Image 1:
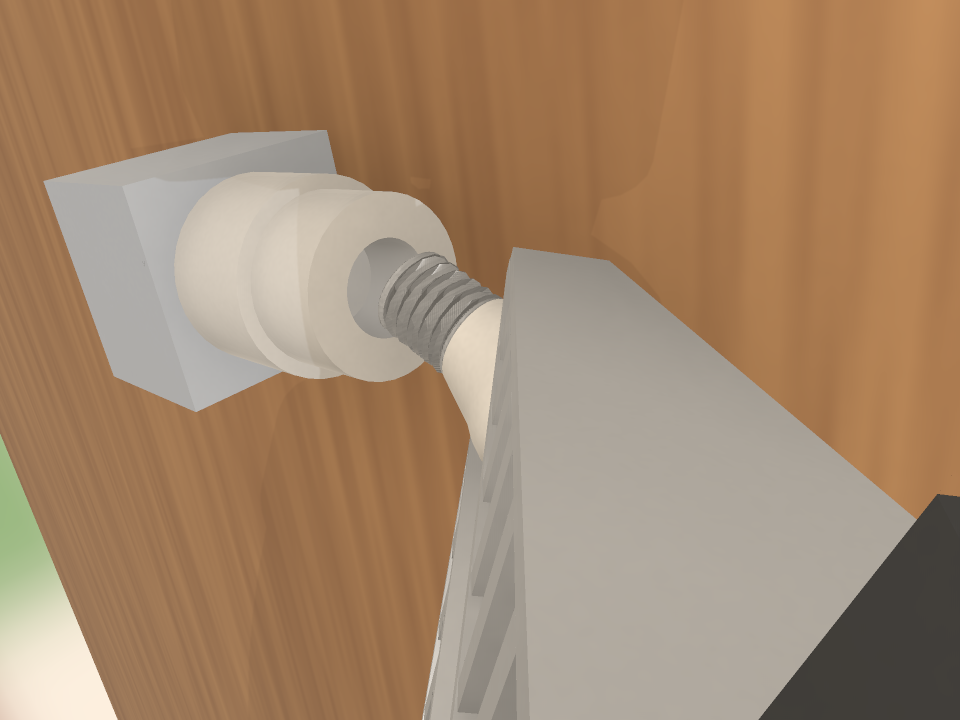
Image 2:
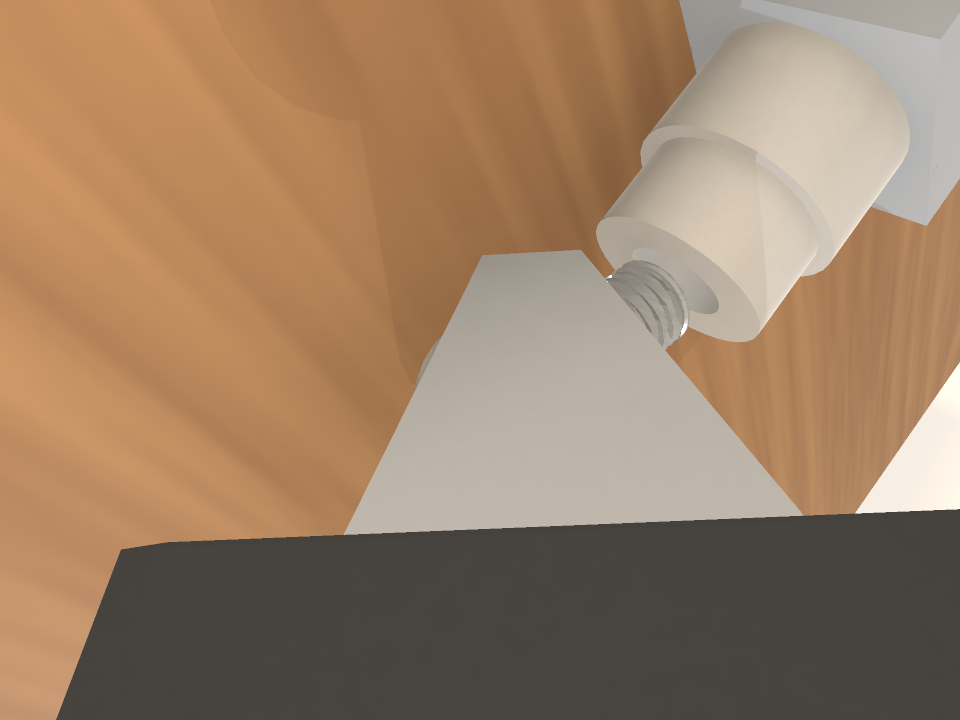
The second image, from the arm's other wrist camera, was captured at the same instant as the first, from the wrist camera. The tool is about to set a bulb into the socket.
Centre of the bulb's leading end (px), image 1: (410, 290)
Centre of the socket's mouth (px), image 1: (388, 288)
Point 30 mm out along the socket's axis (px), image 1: (569, 319)
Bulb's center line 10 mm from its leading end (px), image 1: (466, 332)
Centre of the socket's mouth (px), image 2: (674, 281)
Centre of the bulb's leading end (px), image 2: (653, 300)
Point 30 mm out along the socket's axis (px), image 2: (533, 469)
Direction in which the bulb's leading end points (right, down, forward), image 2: [0.72, -0.49, 0.49]
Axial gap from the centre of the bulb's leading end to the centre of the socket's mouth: 3.6 mm
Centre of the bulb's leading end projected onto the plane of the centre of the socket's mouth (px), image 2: (669, 278)
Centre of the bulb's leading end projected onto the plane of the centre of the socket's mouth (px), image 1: (392, 287)
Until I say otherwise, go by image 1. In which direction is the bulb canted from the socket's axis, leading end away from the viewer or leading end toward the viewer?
Toward
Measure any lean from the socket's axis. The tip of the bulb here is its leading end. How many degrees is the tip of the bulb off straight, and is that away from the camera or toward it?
13°, toward the camera
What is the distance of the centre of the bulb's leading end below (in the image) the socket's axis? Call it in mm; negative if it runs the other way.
-0.2
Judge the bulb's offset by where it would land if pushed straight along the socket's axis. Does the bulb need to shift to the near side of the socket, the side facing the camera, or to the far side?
near
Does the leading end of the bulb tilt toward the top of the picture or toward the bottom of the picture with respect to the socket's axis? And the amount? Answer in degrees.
23° up
